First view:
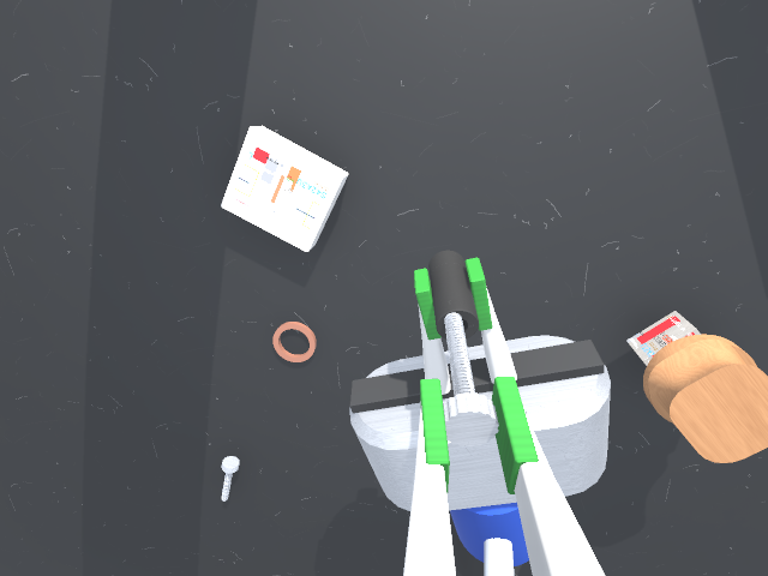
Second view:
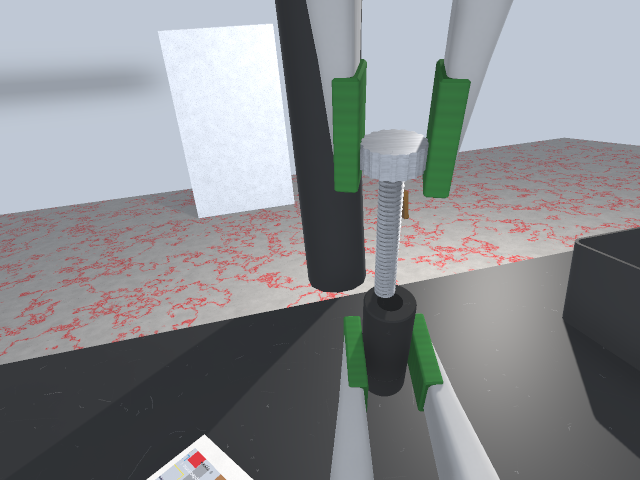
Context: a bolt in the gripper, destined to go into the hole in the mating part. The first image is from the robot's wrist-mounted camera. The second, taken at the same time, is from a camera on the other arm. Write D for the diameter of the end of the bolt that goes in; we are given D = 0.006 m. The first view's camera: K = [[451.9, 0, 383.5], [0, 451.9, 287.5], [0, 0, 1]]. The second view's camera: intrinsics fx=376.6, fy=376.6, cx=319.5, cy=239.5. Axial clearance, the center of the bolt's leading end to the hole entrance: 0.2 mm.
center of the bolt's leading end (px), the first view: (453, 319)
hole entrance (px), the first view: (457, 326)
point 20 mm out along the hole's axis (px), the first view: (465, 370)
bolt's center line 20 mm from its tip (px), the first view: (459, 361)
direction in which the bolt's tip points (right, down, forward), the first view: [0.03, -0.58, 0.81]
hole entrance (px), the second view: (389, 301)
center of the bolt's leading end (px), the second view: (384, 291)
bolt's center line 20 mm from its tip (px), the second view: (388, 233)
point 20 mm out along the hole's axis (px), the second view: (395, 244)
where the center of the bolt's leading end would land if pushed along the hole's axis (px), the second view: (384, 291)
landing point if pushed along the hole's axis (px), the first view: (453, 318)
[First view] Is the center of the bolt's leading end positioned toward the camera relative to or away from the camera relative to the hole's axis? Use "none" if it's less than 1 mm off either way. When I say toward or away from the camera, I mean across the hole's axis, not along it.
toward
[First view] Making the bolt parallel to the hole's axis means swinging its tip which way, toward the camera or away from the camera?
toward
